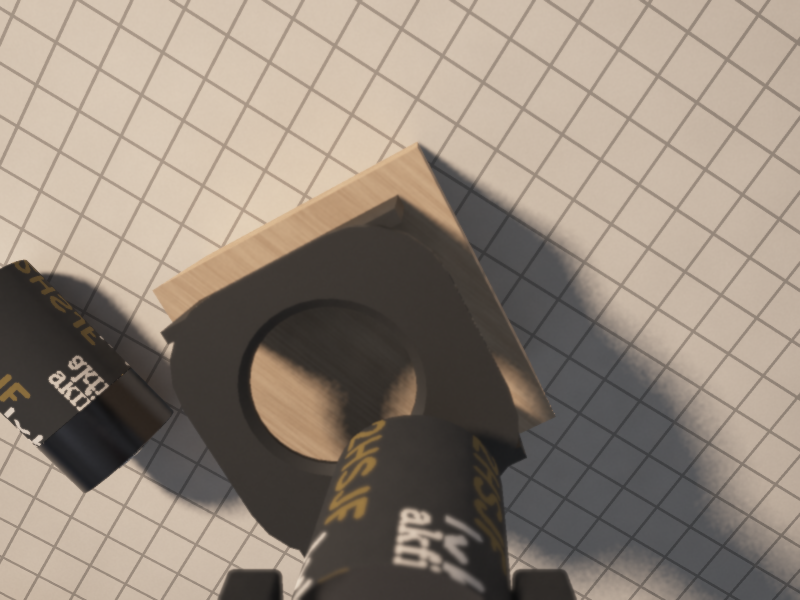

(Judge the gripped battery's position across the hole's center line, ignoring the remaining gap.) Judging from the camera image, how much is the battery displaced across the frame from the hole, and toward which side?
19 mm toward the right
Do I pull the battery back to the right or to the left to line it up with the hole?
left
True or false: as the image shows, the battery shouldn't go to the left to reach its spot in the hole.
False
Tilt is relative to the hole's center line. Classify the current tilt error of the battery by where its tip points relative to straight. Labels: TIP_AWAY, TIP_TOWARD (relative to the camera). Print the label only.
TIP_TOWARD
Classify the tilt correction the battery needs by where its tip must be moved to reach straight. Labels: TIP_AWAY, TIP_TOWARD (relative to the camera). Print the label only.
TIP_AWAY
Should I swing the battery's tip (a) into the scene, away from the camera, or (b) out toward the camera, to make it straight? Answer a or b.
a
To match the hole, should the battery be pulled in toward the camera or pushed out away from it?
Pulled in
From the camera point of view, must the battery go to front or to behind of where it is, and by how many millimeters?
To front, 15 mm
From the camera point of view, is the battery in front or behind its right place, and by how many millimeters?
Behind, 15 mm
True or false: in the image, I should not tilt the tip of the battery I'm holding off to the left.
False
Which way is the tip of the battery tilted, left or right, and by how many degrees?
Right, 3.3 degrees
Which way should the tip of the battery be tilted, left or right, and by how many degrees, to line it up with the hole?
Left, 3.3 degrees
